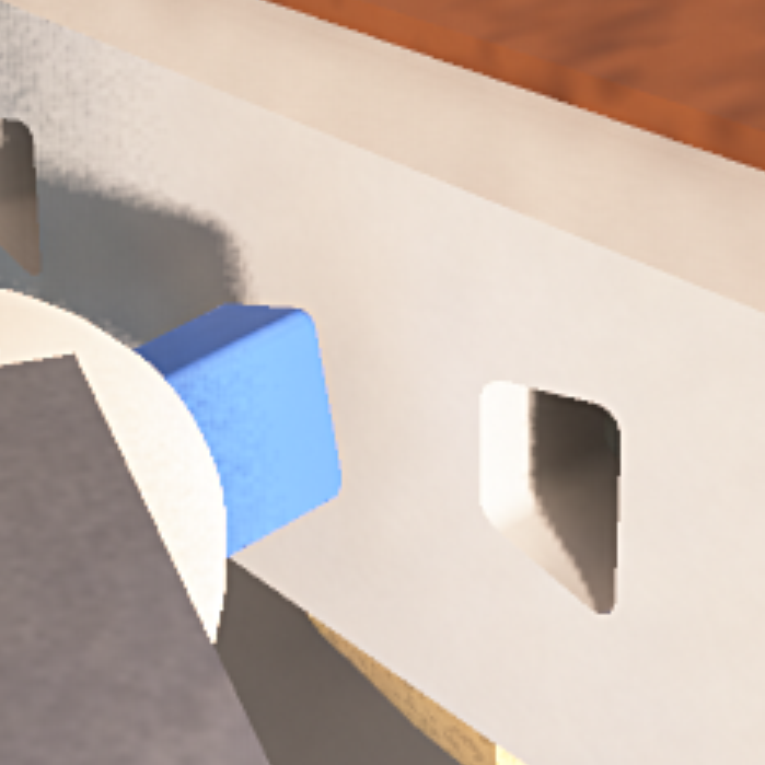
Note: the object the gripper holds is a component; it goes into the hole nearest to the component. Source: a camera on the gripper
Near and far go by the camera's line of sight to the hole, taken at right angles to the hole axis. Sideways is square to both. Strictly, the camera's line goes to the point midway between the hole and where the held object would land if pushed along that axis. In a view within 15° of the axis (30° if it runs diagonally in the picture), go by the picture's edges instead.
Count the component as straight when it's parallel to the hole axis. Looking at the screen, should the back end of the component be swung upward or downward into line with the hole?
upward

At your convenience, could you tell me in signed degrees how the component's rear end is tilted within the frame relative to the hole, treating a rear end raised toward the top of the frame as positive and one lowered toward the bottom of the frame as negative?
-3°

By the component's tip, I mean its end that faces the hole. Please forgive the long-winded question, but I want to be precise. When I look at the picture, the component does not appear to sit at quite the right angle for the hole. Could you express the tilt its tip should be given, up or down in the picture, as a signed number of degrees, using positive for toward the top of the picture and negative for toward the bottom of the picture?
-3°

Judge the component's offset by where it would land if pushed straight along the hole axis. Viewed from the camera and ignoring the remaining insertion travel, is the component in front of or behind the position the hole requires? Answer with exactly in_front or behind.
behind

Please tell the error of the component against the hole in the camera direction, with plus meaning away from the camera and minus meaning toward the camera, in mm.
+7.4 mm

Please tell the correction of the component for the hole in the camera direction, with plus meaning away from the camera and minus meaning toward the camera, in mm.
-7.4 mm

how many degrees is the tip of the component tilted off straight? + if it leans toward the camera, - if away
+3°

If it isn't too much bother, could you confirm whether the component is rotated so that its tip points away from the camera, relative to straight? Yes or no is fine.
No

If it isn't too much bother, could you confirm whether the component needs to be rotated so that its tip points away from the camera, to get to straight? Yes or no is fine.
Yes

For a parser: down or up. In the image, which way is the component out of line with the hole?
up

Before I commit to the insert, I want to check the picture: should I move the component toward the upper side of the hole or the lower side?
Move it toward the lower side in the picture.

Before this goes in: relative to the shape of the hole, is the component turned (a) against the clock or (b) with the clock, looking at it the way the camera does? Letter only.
a

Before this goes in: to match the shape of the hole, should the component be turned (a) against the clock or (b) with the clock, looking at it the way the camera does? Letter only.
b
